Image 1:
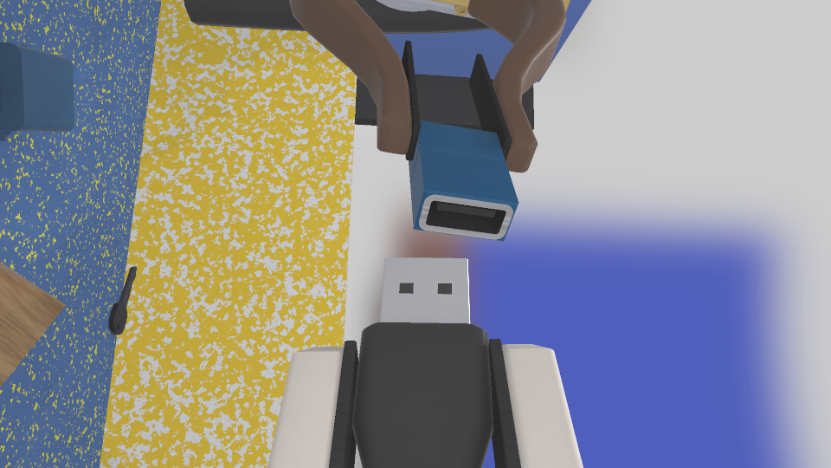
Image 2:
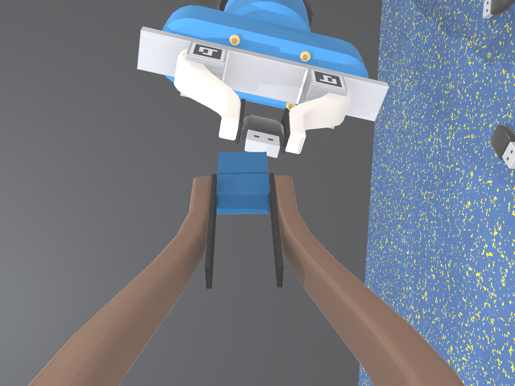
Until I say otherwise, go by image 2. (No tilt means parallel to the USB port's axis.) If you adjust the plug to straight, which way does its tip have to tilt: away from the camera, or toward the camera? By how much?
Away from the camera, 10 degrees
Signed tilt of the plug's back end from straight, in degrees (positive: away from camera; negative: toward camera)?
+10°
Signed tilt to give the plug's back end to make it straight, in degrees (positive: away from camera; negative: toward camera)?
-10°
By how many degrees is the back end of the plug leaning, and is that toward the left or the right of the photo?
2°, toward the right.
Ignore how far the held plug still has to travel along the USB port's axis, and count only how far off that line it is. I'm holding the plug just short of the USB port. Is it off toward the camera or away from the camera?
It's off away from the camera.
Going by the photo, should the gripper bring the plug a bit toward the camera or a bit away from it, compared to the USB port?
A bit toward the camera, 1.8 mm.
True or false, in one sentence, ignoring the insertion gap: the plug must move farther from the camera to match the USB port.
False, it must not move farther from the camera.
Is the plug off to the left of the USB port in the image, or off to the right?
It's off to the right.
